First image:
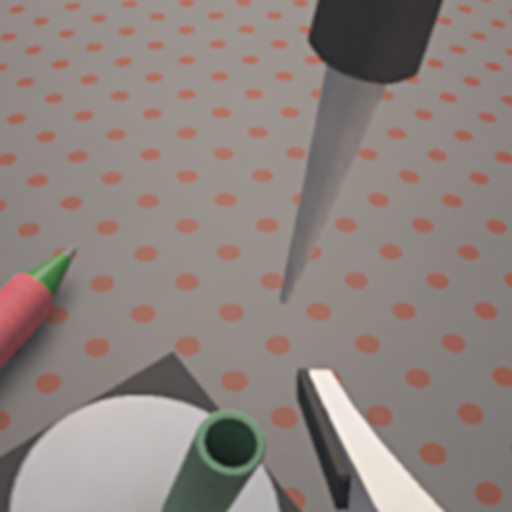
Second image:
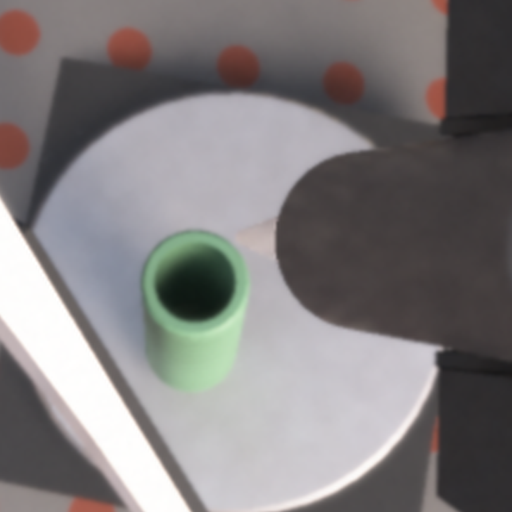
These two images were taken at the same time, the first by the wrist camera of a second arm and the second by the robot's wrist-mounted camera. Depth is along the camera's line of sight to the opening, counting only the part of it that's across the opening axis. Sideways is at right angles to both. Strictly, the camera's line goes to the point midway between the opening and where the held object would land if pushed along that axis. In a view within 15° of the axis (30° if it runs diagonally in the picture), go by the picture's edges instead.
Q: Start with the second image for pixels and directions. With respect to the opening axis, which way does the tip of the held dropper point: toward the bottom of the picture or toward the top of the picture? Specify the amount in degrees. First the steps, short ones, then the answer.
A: Tip at (243, 237)
50 mm back along its center line: (424, 242)
If it were straight, that would be at (274, 58)
The difference has a component of 173.8 px toward the bottom of the picture
At about 15.5 px/mm, that's 173.8 / 15.5 = 11.2 mm
Its tail end leans asin(11.2 / 50) = 13° that way, so its tip points toward the top of the picture
So: 13° up

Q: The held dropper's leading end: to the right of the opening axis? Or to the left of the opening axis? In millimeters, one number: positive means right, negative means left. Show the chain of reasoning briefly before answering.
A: Tip at (243, 237), opening at (195, 282)
Gap along the axis ≈ 36.9 mm
Pushed straight in, it lands at (230, 314)
Its miss has a component of 35.3 px right
Scale that way ≈ 9.3 px/mm
Offset = 35.3 / 9.3 = 3.8 mm
So: 3.8

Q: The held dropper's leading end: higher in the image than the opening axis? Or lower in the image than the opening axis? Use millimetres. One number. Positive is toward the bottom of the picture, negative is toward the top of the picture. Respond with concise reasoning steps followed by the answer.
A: Tip at (243, 237), opening at (195, 282)
Gap along the axis ≈ 36.9 mm
Pushed straight in, it lands at (230, 314)
Its miss has a component of 32.0 px toward the bottom of the picture
Scale that way ≈ 9.15 px/mm
Offset = 32.0 / 9.15 = 3.5 mm
So: 3.5

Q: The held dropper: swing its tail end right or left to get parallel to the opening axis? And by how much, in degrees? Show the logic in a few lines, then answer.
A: Tip at (243, 237)
50 mm back along its center line: (424, 242)
If it were straight, that would be at (274, 58)
The difference has a component of 148.9 px right
At about 16.07 px/mm, that's 148.9 / 16.07 = 9.3 mm
Its tail end leans asin(9.3 / 50) = 11° that way, so its tip points left
So: 11° left
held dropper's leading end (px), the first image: (284, 300)
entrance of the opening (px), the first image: (231, 442)
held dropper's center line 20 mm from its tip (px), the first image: (325, 174)
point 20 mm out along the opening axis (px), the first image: (259, 391)
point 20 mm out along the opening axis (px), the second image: (197, 241)
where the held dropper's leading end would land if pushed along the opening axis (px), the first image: (227, 413)
